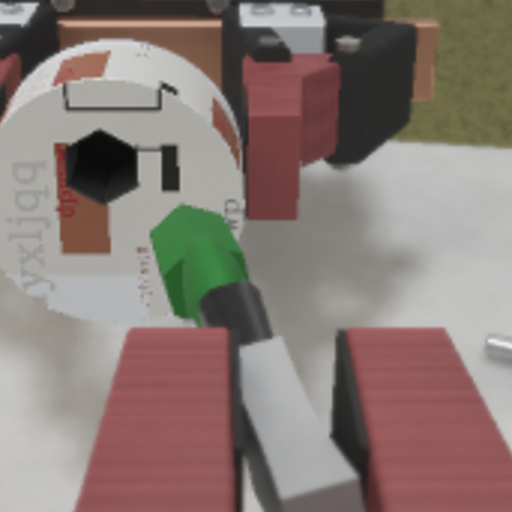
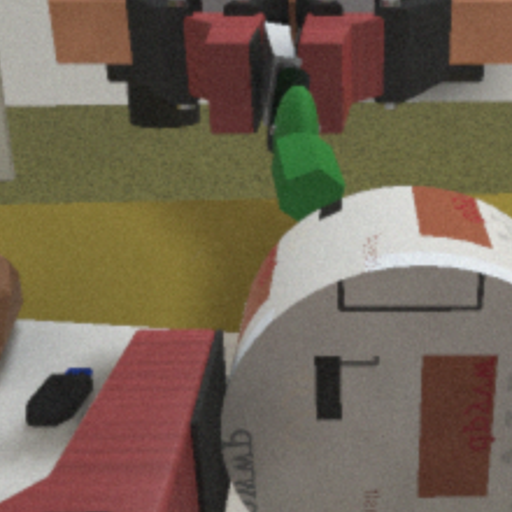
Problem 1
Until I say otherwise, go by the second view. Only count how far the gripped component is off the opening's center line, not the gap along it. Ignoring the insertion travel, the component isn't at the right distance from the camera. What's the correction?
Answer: Move it farther from the camera.

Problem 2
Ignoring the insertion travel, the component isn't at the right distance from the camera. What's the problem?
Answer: It's too close to the camera.

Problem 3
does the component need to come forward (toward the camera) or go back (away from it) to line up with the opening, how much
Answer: back, 1.2 mm

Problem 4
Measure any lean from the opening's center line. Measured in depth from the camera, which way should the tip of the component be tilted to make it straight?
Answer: Toward the camera

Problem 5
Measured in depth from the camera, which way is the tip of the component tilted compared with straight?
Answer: Away from the camera

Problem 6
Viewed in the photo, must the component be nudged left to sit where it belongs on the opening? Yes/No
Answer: No

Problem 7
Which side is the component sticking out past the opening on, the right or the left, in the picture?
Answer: left

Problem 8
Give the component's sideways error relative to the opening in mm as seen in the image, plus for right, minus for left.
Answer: -13.9 mm

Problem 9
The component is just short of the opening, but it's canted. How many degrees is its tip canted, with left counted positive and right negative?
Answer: -10°
